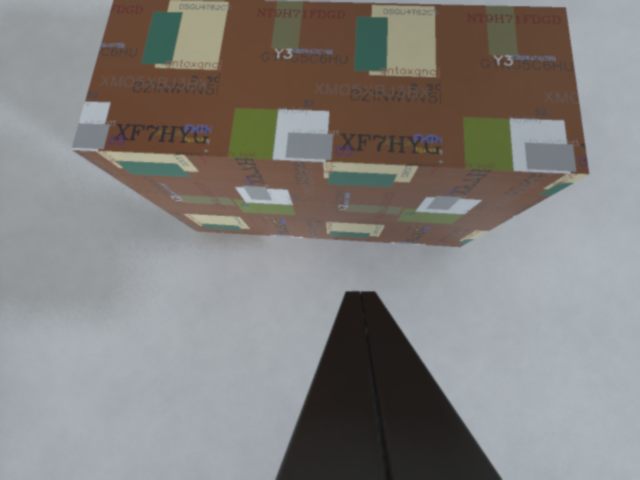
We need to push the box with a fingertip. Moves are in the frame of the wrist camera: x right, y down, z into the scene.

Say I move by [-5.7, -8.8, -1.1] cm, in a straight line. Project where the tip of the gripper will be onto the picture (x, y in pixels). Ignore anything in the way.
[183, 24]

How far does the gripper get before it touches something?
About 3.4 cm
